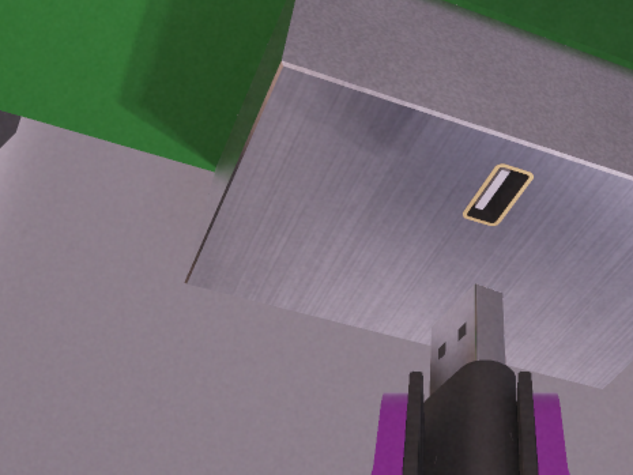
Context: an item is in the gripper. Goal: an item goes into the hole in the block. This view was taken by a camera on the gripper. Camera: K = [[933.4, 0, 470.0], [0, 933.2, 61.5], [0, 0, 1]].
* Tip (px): (466, 309)
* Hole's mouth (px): (497, 195)
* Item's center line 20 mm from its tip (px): (466, 451)
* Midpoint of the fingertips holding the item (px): (470, 408)
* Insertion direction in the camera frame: [0.00, -0.65, 0.76]
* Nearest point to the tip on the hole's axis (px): (501, 313)
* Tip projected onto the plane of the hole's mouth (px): (466, 191)

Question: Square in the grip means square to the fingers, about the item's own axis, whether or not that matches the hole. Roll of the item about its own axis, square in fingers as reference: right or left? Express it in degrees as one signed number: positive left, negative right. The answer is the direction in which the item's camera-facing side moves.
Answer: -31

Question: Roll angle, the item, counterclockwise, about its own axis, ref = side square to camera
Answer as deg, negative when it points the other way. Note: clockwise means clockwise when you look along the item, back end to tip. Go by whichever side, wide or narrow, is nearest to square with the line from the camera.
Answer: -31

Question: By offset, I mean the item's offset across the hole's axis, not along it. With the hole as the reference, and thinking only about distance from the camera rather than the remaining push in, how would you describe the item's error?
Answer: Closer to the camera than the target

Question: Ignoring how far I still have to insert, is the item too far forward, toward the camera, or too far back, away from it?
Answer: It's too far forward.

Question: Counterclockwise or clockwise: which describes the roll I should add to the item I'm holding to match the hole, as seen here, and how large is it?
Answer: Counterclockwise, 6°.

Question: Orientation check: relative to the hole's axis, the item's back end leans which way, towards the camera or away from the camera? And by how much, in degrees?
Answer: 0°

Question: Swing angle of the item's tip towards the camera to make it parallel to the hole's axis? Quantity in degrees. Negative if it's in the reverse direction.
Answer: 0

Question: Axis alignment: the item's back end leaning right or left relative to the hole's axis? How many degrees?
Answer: 0°
